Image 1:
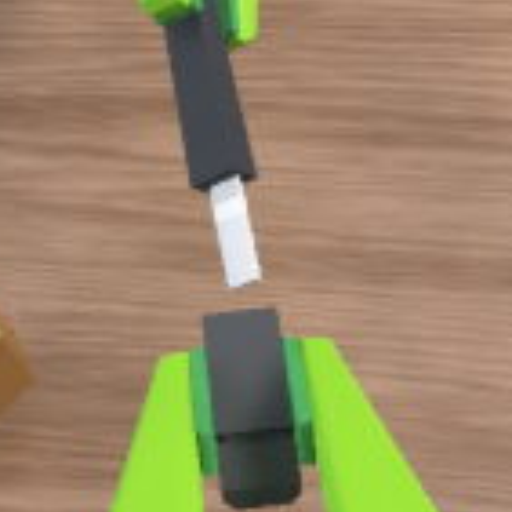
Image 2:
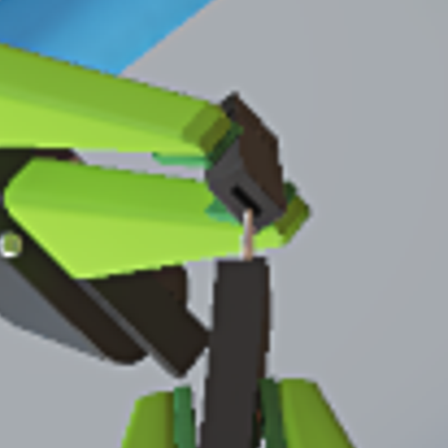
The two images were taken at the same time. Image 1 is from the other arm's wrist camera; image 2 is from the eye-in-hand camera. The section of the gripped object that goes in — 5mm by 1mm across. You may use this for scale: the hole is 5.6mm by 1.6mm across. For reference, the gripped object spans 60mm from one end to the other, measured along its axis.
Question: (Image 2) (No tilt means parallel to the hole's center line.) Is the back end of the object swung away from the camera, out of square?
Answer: No

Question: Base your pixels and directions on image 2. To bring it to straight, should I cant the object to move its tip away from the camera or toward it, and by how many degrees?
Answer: Tip toward the camera, 2°

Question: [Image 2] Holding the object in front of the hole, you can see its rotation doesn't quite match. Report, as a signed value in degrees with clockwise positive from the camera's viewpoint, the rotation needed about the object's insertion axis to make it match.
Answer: -34 degrees

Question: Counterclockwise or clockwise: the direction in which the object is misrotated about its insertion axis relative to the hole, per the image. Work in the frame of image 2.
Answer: clockwise

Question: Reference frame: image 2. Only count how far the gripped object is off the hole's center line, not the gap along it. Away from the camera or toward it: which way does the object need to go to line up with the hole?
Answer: toward

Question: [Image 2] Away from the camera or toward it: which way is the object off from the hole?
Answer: away

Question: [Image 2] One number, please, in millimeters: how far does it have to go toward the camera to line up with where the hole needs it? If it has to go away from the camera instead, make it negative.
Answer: +1.4 mm

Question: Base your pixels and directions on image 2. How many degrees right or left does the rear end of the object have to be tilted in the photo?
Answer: 5° right.

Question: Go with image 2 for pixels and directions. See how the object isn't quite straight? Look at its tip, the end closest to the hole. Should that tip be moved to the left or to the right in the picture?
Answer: Left
